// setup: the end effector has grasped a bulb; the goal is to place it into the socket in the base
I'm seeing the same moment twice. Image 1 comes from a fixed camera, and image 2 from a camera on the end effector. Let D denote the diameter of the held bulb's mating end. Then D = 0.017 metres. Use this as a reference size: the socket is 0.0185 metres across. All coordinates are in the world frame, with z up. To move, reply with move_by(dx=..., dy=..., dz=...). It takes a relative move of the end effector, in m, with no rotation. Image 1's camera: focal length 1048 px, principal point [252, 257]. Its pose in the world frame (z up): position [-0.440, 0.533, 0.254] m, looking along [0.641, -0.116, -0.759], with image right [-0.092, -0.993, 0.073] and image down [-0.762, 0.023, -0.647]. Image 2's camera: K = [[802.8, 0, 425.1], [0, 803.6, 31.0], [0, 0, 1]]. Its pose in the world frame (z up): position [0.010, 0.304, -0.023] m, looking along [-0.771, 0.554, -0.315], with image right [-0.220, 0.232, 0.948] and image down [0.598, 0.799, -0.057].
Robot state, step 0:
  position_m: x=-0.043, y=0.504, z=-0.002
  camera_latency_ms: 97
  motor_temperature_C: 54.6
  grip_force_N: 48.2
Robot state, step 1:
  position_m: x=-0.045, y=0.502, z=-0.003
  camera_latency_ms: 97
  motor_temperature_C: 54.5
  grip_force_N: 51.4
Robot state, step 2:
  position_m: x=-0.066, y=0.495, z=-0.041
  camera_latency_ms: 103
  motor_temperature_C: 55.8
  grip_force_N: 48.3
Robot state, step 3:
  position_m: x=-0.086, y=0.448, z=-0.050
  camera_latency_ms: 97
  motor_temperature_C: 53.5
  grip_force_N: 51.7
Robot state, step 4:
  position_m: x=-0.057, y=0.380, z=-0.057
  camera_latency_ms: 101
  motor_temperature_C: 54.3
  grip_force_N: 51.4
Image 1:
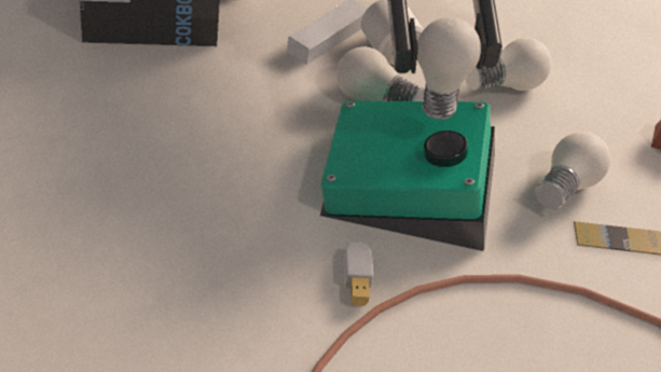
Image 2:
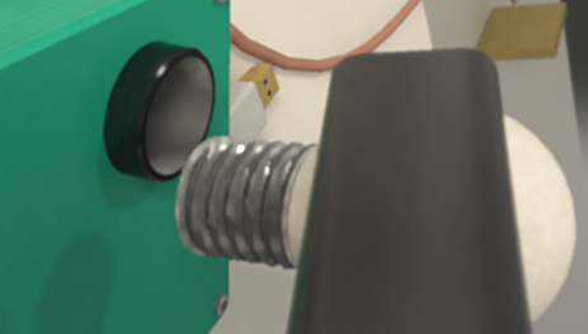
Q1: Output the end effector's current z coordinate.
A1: -0.057

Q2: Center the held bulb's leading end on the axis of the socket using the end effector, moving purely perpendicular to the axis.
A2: move_by(dx=-0.013, dy=0.000, dz=0.001)

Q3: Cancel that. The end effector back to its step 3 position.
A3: move_by(dx=-0.029, dy=0.068, dz=0.007)
